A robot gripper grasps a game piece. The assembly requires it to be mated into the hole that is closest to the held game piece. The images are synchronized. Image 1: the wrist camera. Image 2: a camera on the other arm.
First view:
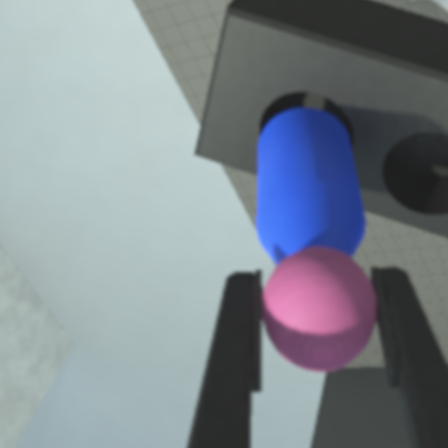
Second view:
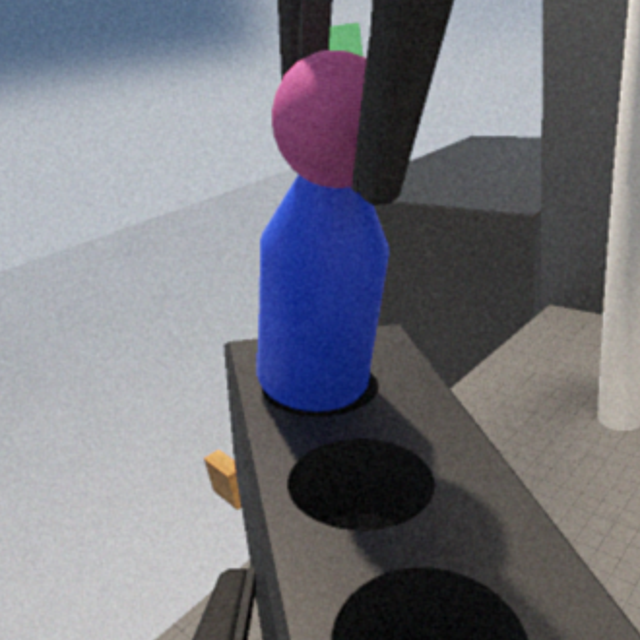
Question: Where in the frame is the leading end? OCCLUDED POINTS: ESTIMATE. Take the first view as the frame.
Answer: (304, 147)

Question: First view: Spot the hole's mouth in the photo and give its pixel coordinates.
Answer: (305, 134)

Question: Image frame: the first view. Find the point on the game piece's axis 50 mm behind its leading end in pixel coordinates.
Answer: (315, 264)

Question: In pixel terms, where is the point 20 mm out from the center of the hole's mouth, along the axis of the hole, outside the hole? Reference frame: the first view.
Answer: (293, 171)

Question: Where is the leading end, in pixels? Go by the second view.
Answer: (313, 373)

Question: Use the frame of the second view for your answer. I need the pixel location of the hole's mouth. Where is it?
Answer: (320, 385)

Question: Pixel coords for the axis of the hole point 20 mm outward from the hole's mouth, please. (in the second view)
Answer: (319, 312)

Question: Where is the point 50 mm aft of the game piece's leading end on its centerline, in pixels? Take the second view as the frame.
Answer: (330, 184)

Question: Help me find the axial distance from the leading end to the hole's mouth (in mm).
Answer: 3.9 mm

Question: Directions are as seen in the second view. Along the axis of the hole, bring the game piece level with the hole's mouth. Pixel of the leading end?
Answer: (313, 387)

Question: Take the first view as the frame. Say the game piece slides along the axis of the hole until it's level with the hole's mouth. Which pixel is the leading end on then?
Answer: (306, 140)

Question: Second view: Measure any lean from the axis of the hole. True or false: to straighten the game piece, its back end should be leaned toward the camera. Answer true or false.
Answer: false

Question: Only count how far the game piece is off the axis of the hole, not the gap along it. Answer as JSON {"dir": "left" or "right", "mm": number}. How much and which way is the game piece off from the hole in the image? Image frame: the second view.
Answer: {"dir": "left", "mm": 1.7}

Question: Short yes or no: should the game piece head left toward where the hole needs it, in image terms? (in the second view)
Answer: No
